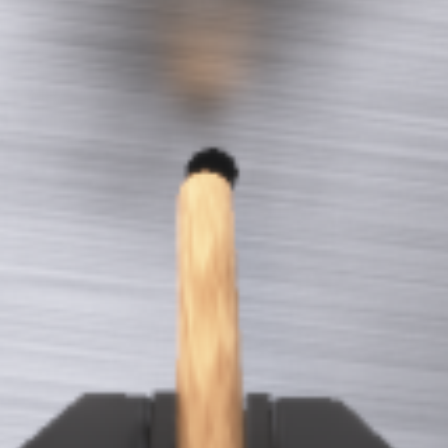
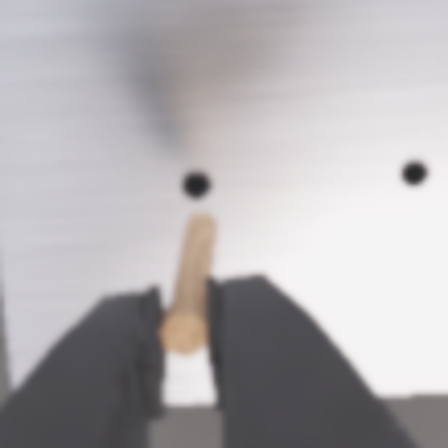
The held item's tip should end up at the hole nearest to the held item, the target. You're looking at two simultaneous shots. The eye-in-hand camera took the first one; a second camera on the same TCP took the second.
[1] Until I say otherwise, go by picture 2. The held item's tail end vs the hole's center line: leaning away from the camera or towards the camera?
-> towards
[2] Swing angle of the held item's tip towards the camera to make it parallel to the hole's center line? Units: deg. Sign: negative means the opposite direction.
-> 3.8
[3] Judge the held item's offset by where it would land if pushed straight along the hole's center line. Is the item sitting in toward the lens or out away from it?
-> out
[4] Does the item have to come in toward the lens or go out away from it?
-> in
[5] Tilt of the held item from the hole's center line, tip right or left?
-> right
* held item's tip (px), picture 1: [205, 197]
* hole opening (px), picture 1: [211, 173]
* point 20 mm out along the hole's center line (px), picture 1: [211, 238]
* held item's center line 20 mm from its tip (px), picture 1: [207, 284]
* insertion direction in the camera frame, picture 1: [0.01, -0.35, 0.94]
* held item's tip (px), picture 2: [201, 227]
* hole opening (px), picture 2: [196, 185]
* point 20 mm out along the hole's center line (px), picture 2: [194, 219]
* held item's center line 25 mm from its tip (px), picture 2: [195, 269]
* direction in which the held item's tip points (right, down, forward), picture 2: [0.05, -0.20, 0.98]
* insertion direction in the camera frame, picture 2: [0.03, -0.27, 0.96]
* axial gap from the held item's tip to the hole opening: 16 mm
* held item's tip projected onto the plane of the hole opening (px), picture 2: [202, 199]
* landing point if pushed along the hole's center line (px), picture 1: [206, 149]
